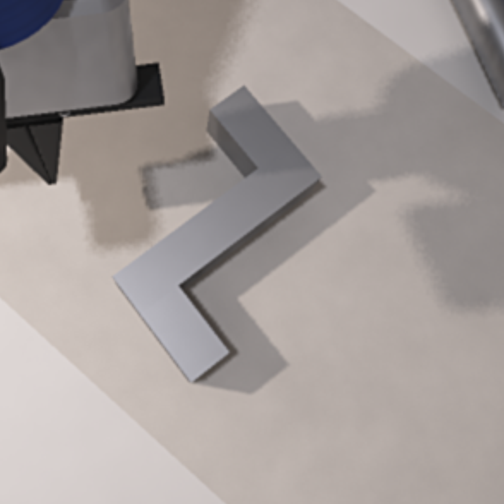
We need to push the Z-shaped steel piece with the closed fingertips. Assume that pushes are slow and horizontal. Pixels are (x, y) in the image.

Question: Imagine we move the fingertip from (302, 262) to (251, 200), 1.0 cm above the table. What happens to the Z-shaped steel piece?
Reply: It slides, and turns counterclockwise by about 20° (seen from above).
